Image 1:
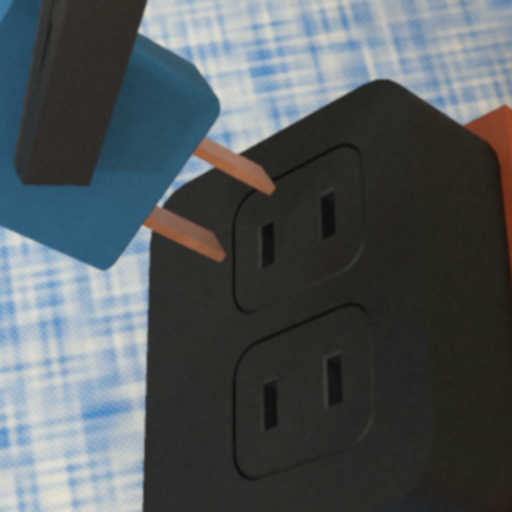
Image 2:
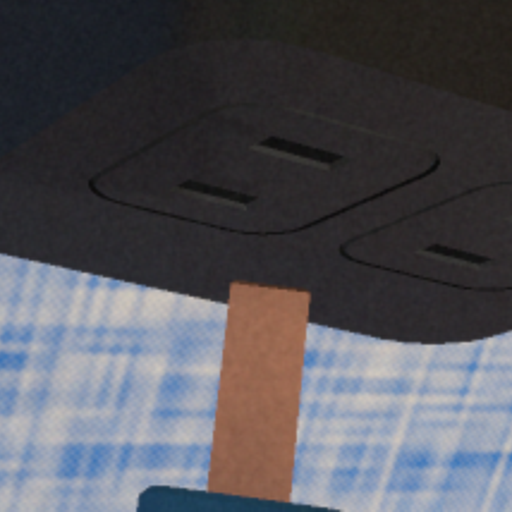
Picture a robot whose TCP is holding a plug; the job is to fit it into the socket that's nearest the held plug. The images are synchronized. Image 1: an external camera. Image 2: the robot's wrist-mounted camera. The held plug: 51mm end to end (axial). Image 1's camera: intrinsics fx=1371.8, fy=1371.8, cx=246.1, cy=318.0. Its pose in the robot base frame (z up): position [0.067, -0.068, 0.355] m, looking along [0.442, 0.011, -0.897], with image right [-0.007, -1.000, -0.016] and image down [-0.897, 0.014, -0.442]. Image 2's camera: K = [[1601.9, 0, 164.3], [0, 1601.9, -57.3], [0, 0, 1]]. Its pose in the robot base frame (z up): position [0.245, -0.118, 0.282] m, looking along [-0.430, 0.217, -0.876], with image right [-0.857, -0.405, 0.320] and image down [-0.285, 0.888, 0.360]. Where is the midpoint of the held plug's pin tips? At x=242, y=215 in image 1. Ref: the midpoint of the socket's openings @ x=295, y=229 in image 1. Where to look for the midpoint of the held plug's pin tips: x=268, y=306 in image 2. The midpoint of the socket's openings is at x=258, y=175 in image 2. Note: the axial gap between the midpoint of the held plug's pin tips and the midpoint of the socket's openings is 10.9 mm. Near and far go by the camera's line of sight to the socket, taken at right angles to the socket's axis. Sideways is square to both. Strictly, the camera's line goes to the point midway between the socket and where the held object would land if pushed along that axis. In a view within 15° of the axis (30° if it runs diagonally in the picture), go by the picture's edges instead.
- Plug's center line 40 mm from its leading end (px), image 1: x=15, y=100
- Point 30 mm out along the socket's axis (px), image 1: x=150, y=154
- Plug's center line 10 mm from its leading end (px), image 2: x=255, y=428
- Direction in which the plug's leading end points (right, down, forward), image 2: [0.13, -0.88, 0.45]
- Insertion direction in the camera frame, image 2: [0.05, -0.88, 0.48]
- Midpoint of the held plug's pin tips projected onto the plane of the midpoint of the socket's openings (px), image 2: x=270, y=182
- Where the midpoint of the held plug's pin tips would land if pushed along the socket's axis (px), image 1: x=292, y=240
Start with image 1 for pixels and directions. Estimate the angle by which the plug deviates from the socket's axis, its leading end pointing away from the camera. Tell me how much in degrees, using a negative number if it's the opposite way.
-5
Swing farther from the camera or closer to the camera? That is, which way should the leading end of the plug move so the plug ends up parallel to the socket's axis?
Farther
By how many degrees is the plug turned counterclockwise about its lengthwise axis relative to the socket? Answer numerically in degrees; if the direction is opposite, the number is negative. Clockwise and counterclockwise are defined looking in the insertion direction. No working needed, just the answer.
32
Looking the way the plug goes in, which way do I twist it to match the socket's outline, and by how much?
Clockwise, 32°
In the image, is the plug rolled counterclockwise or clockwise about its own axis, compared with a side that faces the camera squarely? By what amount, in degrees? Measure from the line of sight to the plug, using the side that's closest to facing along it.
Clockwise, 18 degrees
